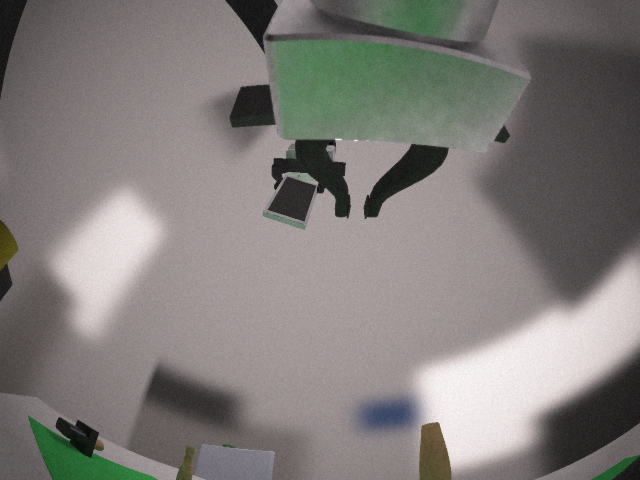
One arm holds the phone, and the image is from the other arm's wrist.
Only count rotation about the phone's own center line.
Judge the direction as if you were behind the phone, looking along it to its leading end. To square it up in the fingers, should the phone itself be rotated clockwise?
Yes
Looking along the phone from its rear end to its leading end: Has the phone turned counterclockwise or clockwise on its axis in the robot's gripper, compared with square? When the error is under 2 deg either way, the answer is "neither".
Counterclockwise
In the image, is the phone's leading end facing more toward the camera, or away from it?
Toward
